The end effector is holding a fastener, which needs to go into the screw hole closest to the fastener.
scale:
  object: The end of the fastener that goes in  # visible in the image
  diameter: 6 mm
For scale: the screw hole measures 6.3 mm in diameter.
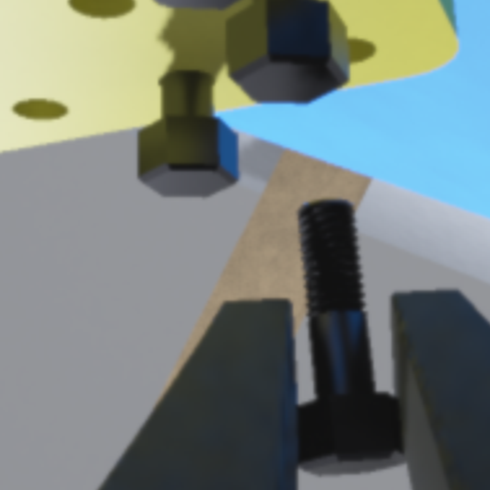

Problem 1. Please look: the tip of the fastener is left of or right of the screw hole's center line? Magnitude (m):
left, 0.0031 m

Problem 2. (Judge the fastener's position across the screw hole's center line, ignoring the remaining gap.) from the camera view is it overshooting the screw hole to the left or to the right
to the left

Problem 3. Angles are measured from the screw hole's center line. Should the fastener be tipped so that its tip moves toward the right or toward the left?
Its tip should move toward the right.

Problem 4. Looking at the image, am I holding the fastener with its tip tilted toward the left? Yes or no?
Yes

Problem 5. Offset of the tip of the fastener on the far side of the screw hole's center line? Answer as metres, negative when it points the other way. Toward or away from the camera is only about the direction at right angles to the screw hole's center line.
0.0006
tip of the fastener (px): (325,208)
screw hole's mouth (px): (346,51)
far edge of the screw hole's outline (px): (346,64)
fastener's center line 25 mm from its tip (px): (353,462)
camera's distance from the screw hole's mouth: 12.3 cm
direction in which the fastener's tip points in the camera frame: [-0.09, -0.92, 0.37]
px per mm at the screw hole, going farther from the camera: 4.2
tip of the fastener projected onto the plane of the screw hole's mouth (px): (316,56)
